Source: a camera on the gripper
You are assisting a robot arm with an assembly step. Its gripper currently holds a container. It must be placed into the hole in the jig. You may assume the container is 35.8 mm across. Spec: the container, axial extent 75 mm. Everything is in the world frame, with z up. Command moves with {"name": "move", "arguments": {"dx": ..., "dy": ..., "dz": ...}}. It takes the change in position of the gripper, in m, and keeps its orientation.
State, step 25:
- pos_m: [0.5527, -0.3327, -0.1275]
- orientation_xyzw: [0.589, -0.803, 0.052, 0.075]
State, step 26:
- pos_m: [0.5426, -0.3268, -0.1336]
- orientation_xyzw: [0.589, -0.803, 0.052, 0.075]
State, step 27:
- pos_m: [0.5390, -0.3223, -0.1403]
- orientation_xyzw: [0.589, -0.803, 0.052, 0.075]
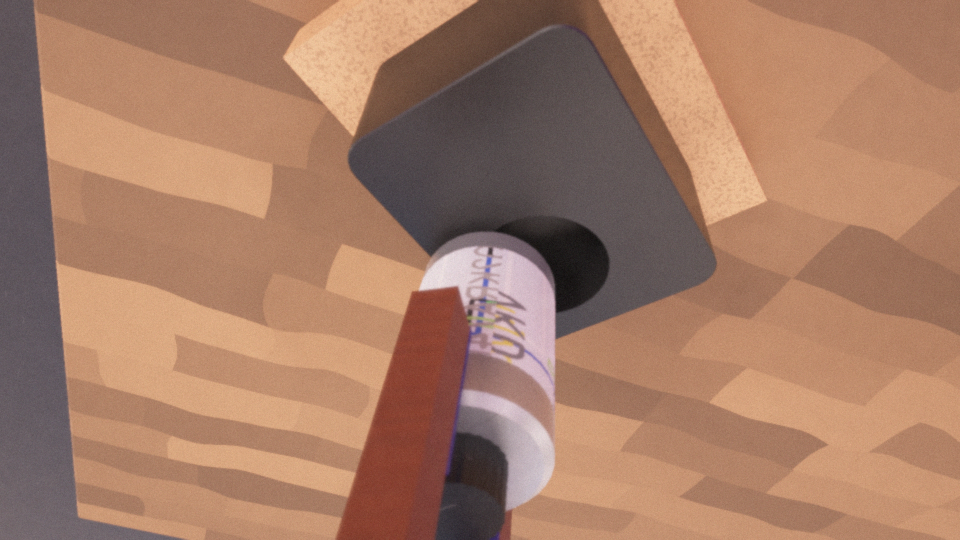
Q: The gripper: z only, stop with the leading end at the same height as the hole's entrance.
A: {"name": "move", "arguments": {"dx": 0.0000, "dy": 0.0000, "dz": -0.0038}}
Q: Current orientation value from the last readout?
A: [0.589, -0.803, 0.052, 0.075]
